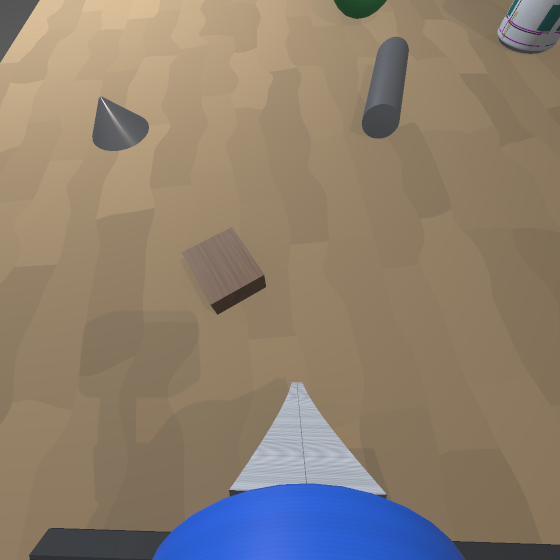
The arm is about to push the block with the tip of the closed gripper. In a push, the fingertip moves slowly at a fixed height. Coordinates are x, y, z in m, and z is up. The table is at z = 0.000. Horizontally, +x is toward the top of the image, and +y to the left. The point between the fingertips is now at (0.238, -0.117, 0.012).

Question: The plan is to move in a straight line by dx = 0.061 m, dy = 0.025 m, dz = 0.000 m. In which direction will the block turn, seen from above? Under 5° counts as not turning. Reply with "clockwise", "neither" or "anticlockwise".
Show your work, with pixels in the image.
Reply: The push goes from (296, 397) to (247, 276).
In the image, it goes mostly up.
The center of mass is at (224, 270).
The push's line passes right of the center of mass.
Pushing up, right of the center of mass, turns it counterclockwise.
Answer: anticlockwise

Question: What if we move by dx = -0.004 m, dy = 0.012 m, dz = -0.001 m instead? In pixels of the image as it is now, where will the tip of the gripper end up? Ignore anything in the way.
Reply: (270, 406)

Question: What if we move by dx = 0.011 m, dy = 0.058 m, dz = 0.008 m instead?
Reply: (167, 369)
